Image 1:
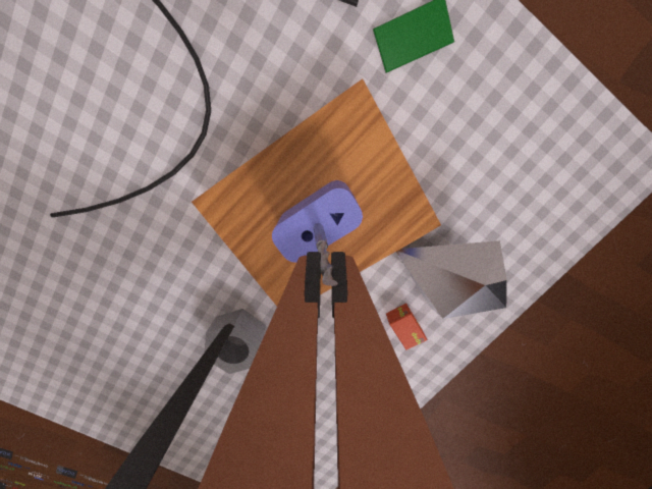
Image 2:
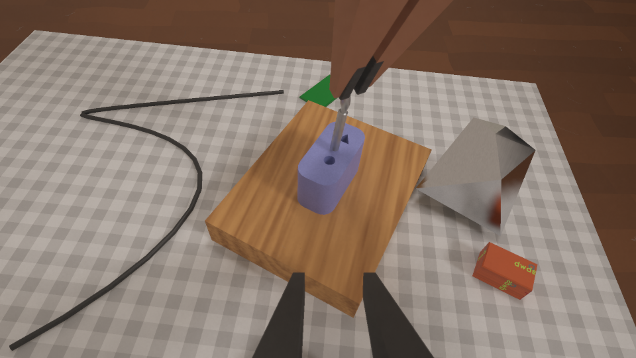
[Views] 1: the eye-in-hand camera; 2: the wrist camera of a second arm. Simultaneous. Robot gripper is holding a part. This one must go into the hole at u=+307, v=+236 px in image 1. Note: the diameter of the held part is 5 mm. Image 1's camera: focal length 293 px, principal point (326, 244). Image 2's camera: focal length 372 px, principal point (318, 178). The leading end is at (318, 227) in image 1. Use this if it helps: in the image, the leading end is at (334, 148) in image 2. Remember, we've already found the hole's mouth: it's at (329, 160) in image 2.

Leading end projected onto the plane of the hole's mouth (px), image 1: (318, 226)
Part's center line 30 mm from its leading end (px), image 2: (344, 104)
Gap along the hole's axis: 1.5 mm
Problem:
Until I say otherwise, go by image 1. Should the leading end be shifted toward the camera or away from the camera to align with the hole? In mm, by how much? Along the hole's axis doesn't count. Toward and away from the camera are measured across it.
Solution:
Away, 5.8 mm
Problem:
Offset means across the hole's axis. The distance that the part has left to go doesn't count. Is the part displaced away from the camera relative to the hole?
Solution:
No
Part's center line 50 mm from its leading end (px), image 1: (327, 270)
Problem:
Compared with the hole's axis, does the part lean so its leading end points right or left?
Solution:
Left
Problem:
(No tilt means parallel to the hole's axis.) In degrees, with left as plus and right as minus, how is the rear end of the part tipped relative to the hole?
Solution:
-5°
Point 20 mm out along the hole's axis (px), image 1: (304, 250)
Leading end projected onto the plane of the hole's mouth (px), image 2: (334, 150)
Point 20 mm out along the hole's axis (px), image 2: (332, 133)
